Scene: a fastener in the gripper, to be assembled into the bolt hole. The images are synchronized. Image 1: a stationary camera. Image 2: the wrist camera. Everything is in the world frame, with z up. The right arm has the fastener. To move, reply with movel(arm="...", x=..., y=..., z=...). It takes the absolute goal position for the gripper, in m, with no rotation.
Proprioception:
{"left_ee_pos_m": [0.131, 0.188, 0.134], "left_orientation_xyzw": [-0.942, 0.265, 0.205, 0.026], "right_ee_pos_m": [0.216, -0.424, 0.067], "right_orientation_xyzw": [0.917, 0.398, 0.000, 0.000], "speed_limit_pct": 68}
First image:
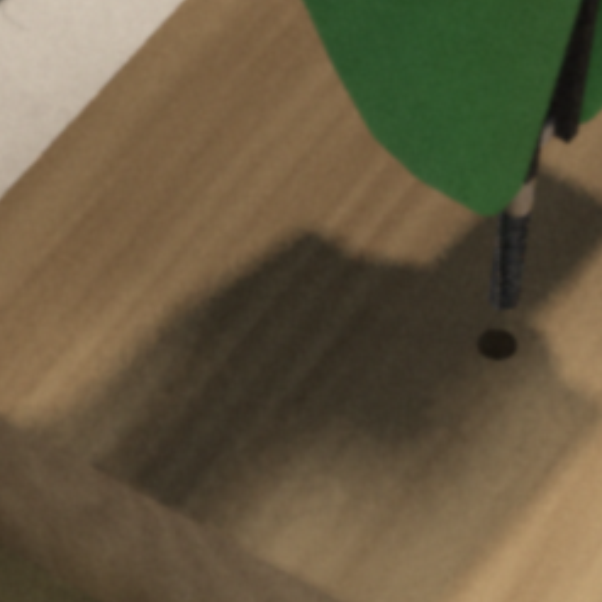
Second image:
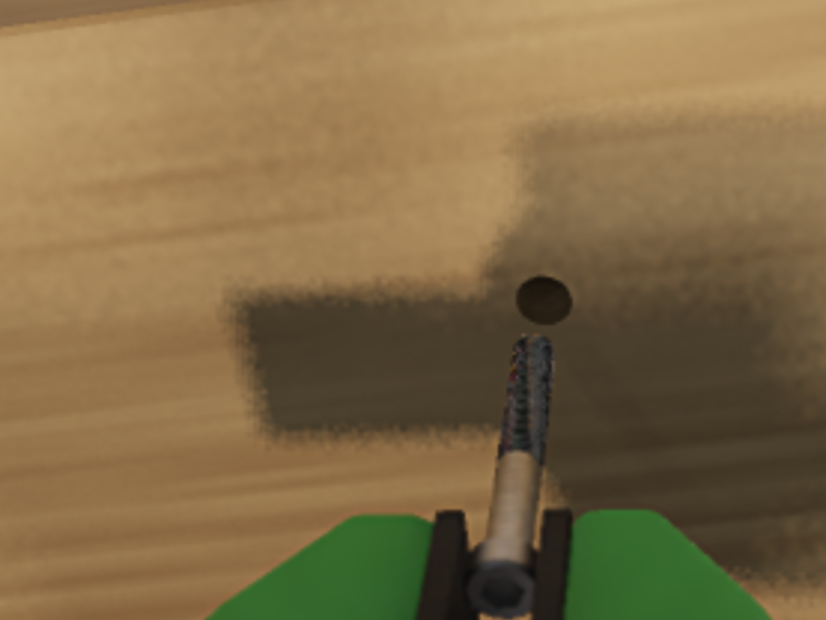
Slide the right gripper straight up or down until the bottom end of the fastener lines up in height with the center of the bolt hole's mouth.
movel(arm="right", x=0.216, y=-0.424, z=0.060)
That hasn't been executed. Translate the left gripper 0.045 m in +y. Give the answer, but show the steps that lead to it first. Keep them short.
Now at [0.131, 0.188, 0.134]
Move by [0.000, 0.045, 0.000]
x: 0.131 + 0.000 = 0.131
y: 0.188 + 0.045 = 0.233
z: 0.134 + 0.000 = 0.134
So: movel(arm="left", x=0.131, y=0.233, z=0.134)
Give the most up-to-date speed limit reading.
68%
